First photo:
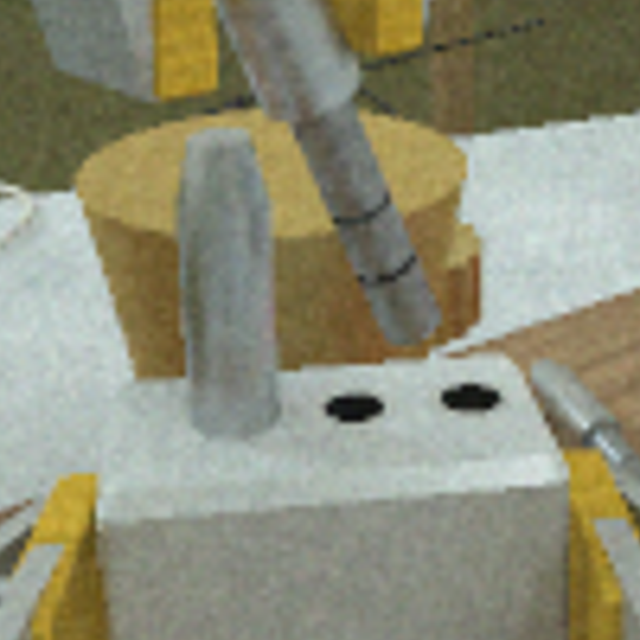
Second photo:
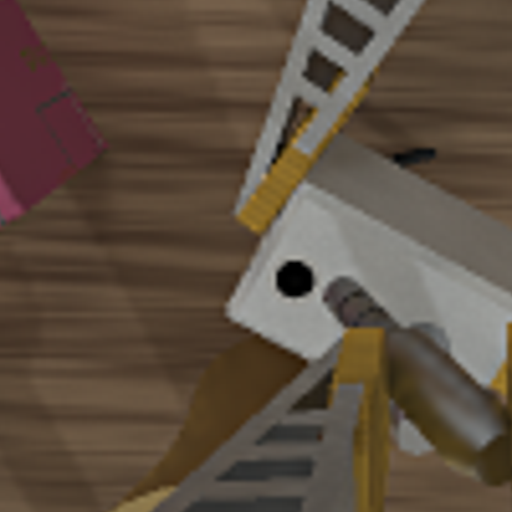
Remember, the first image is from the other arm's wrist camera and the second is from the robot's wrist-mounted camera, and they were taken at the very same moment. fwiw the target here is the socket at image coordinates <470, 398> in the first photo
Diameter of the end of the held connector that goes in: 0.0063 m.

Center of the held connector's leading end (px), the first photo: (414, 330)
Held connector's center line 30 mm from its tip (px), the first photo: (312, 92)
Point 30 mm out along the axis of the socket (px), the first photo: (468, 136)
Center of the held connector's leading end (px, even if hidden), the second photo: (340, 293)
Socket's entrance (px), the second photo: (295, 279)
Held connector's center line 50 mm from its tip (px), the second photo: (461, 420)
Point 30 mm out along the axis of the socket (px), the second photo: (267, 350)
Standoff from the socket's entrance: 11.3 mm
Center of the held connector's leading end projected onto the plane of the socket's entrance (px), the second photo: (346, 269)
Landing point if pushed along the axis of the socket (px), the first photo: (416, 429)

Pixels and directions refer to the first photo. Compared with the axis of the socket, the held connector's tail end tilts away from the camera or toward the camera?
Toward

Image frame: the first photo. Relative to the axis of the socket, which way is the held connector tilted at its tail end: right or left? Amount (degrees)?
Left, 17.4°

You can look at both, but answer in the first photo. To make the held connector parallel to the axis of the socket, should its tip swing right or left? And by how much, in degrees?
Left, 17.4°

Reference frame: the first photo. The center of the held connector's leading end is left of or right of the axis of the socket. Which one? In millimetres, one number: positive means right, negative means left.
-5.8

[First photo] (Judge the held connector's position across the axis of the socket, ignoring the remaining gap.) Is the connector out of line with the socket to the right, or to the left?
left

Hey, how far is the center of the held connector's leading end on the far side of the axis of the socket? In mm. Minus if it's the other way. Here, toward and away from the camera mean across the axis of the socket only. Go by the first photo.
-7.0

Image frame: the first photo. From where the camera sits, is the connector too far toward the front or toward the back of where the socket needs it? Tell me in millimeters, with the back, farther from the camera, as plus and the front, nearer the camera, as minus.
-7.0 mm
